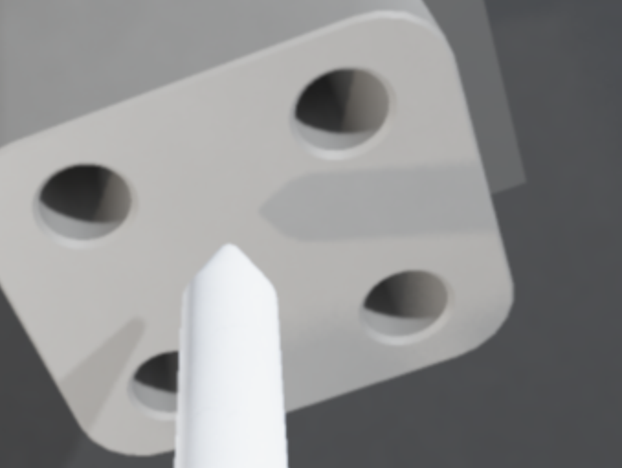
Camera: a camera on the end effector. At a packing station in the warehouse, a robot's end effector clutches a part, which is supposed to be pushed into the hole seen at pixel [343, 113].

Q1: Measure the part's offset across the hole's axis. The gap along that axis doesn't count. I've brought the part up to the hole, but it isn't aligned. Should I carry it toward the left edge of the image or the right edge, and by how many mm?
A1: The right edge, 19.3 mm
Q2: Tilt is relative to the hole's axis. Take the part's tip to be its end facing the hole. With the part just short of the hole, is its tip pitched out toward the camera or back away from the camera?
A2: Back away from the camera
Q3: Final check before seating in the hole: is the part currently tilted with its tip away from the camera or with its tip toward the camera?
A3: It is tilted with its tip 5° away from the camera.
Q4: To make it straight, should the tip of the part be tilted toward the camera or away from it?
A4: The tip should be tilted 5° toward the camera.
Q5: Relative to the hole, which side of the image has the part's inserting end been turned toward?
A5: Right
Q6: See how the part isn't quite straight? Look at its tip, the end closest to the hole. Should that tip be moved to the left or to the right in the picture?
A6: Left
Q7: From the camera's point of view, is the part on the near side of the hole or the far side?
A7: The far side.
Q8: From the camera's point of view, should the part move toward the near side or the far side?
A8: Toward the near side.
